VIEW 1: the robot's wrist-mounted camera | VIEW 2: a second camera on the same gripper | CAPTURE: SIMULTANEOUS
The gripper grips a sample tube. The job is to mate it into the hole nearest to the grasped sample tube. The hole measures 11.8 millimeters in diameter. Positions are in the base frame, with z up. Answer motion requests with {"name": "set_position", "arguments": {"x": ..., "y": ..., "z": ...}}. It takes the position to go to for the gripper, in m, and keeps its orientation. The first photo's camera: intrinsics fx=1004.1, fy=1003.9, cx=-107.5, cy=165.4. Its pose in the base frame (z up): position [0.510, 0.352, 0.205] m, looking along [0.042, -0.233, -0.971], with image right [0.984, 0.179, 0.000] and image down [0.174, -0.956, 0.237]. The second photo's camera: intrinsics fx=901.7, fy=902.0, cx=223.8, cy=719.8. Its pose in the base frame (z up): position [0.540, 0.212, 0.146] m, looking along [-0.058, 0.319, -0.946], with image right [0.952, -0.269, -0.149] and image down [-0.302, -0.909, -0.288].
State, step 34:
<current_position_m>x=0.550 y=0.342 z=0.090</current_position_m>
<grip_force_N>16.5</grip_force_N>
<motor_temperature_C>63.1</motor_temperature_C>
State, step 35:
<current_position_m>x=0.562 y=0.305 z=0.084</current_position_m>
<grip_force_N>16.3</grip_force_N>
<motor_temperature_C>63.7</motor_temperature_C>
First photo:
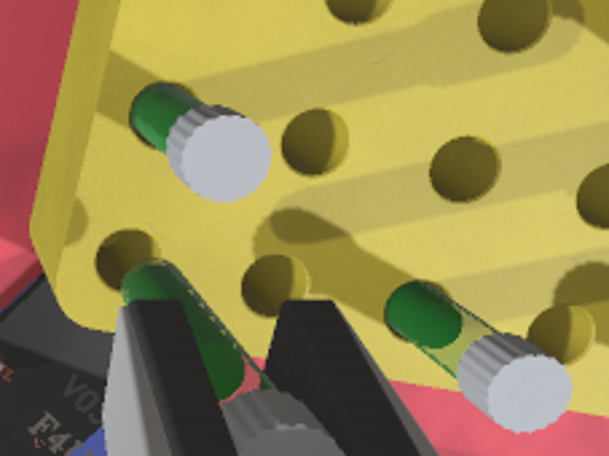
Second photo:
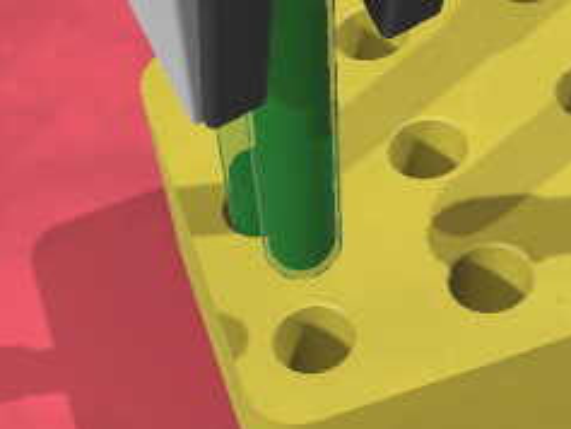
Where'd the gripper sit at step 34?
x=0.550 y=0.342 z=0.090

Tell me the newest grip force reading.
16.3 N

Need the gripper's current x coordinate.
0.562

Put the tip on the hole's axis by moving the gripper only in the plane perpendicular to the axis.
{"name": "set_position", "arguments": {"x": 0.562, "y": 0.304, "z": 0.084}}

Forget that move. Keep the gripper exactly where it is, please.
{"name": "set_position", "arguments": {"x": 0.562, "y": 0.305, "z": 0.084}}
